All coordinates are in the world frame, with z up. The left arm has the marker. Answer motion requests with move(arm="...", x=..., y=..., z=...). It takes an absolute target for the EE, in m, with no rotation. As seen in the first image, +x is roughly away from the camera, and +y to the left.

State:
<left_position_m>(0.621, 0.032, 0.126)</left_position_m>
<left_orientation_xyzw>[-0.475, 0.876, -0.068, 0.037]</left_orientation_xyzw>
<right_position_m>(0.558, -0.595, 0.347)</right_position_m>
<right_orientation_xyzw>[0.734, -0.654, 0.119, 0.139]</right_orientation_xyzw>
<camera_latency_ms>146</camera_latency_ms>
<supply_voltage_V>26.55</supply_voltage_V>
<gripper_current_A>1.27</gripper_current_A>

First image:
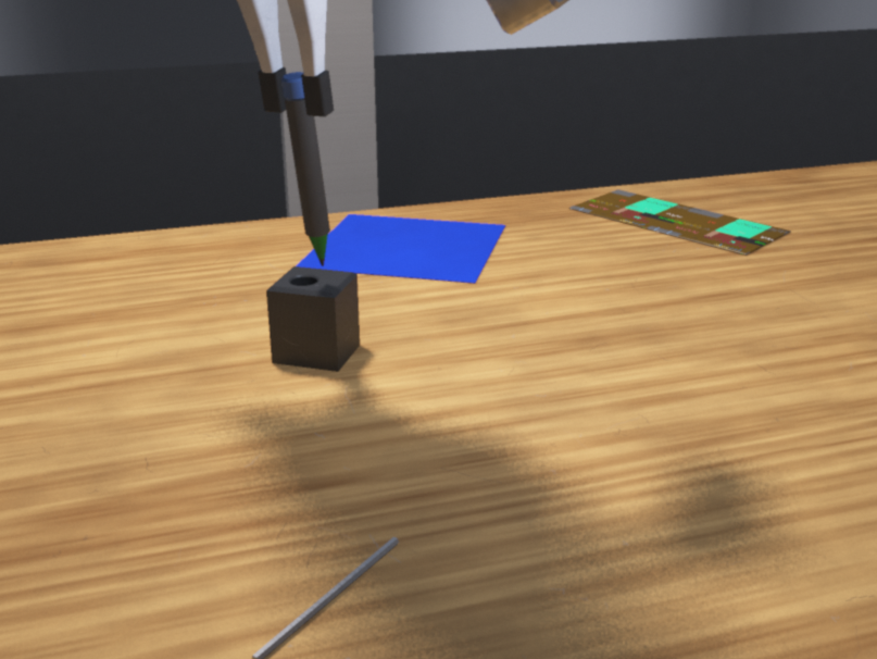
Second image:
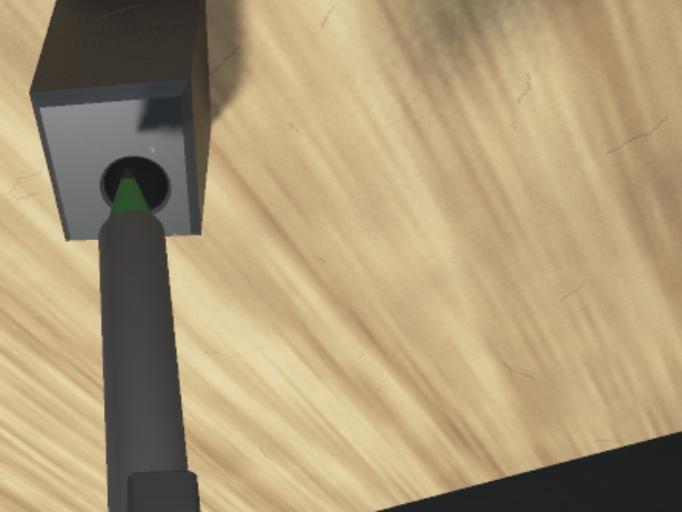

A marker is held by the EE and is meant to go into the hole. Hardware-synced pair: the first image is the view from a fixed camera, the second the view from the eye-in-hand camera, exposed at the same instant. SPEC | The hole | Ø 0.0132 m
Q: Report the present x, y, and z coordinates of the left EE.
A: (0.621, 0.032, 0.126)
